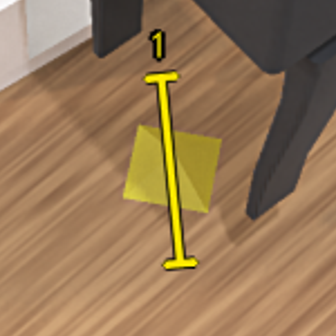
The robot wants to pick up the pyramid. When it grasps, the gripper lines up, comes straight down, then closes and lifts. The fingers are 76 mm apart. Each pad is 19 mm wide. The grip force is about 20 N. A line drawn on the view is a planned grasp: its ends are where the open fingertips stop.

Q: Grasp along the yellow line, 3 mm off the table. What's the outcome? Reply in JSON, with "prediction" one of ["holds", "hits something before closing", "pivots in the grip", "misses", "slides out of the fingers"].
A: {"prediction": "slides out of the fingers"}
